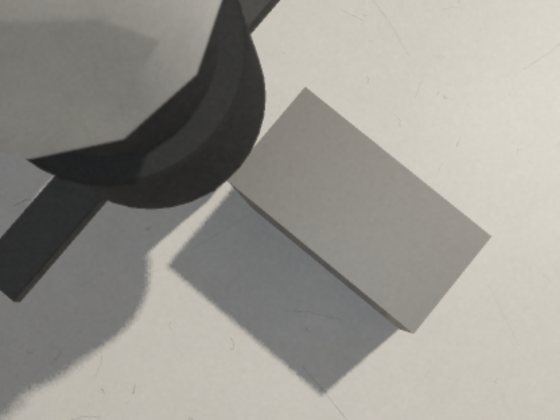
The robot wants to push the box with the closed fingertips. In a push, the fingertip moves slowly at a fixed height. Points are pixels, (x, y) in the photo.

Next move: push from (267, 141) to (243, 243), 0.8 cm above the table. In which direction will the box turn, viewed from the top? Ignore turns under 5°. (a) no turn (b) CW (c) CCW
c

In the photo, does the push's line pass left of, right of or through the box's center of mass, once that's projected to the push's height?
Left of it

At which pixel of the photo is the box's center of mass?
(357, 220)
